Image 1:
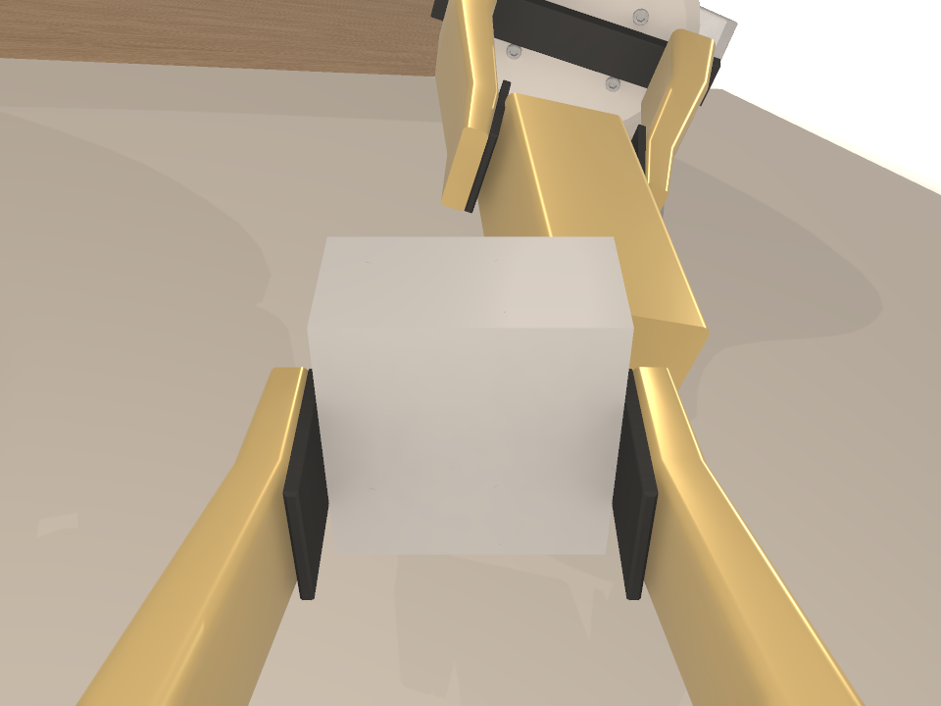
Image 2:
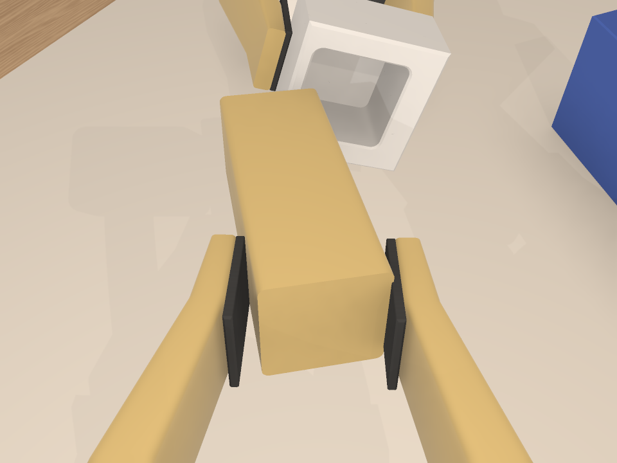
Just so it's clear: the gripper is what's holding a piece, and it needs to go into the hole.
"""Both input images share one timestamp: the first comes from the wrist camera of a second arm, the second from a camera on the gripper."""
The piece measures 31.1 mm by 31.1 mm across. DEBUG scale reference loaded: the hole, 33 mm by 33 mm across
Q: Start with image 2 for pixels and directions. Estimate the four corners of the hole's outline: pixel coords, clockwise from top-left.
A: [316, 48], [412, 69], [377, 149], [288, 133]

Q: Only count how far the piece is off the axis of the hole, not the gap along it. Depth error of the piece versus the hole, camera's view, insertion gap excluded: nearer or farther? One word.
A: farther

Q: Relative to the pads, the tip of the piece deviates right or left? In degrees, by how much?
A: Left, 12.6°

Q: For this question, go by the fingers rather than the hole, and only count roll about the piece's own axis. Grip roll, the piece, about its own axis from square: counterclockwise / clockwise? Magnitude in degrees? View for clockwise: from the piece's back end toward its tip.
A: Clockwise, 0.4°

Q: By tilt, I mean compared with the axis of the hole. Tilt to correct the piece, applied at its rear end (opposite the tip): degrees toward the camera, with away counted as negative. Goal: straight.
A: -1.8°

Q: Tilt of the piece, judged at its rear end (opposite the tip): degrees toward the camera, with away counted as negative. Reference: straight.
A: 1.8°

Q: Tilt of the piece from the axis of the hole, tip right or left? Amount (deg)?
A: Left, 6.4°

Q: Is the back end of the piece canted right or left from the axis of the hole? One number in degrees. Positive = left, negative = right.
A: -6.4

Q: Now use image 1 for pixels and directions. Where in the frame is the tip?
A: [609, 375]

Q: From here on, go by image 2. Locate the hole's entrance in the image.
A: [348, 102]

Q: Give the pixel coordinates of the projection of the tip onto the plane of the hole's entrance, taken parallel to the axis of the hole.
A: [268, 120]

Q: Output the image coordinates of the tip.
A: [270, 134]

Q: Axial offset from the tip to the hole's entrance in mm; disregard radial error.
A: 8 mm

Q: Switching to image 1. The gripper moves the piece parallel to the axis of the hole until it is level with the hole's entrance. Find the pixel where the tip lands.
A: [613, 401]

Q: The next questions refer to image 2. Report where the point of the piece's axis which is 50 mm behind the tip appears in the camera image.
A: [298, 233]

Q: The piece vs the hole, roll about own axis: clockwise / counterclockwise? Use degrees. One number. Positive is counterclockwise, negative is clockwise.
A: +15.3

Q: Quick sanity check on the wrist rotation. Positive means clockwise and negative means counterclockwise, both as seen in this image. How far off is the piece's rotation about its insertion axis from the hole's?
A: -15.3°

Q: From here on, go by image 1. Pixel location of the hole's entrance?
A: [487, 348]

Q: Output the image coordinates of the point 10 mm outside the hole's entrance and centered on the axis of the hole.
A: [486, 316]

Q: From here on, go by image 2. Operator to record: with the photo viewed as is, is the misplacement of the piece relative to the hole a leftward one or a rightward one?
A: Leftward

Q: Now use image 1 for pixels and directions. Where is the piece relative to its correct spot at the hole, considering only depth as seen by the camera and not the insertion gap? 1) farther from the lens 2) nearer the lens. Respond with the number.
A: 1

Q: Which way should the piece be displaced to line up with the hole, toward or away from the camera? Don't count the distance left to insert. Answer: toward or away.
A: toward
